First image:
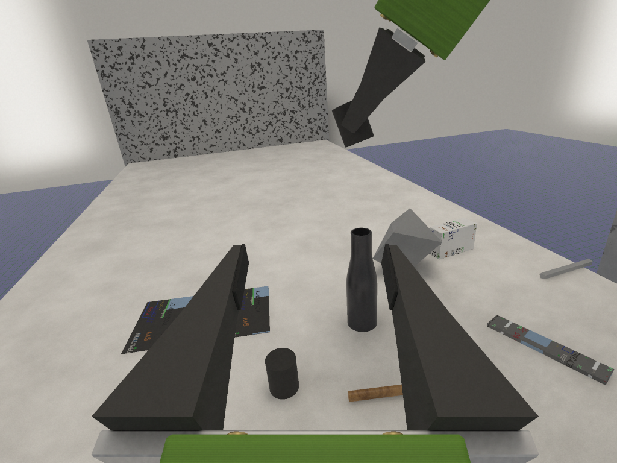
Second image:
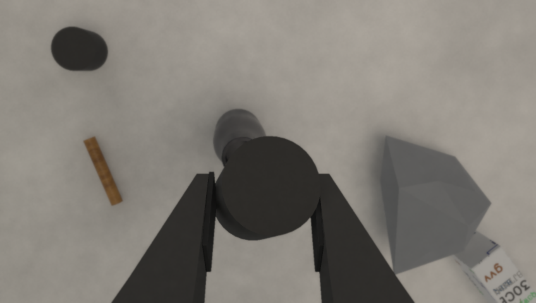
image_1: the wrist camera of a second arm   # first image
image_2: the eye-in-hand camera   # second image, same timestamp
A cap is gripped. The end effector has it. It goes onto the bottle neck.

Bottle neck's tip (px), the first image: [361, 231]
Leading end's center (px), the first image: [359, 142]
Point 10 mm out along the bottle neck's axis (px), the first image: [361, 221]
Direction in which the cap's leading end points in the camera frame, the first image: [0.37, 0.91, 0.20]
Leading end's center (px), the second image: [252, 199]
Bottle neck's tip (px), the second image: [242, 157]
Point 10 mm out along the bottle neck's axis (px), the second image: [243, 161]
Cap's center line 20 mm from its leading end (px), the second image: [264, 190]
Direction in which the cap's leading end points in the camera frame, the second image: [-0.17, 0.20, 0.96]
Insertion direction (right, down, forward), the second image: [-0.07, -0.15, 0.99]
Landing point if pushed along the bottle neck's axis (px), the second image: [244, 156]
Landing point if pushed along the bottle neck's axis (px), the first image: [360, 231]

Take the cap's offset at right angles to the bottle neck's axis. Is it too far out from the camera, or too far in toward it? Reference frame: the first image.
Too far out from the camera, 0.9 mm.

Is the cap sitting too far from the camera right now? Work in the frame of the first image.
Yes

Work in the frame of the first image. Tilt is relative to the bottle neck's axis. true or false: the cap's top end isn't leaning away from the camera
false

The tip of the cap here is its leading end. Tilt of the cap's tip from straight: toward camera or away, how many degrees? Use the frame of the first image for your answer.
Toward, 10°

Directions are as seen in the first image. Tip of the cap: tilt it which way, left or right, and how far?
19° to the left

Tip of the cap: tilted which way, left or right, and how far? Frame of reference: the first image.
19° to the right
